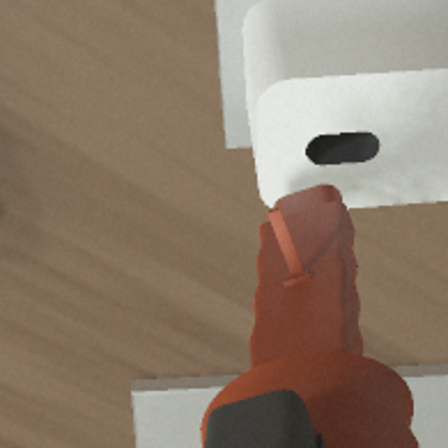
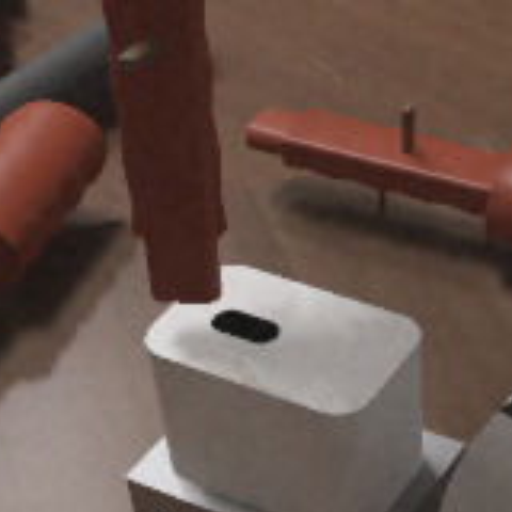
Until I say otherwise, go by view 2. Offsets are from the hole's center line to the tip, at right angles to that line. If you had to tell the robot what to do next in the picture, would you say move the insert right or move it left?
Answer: I'd say move it right.

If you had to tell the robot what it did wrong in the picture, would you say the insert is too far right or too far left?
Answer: I'd say it's too far left.

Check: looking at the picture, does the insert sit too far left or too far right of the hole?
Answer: Too far left

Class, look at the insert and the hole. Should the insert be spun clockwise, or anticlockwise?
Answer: clockwise

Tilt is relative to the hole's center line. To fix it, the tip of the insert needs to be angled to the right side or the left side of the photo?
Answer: It needs to be angled to the right side.

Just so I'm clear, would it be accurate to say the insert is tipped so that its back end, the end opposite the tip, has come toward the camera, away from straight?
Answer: No
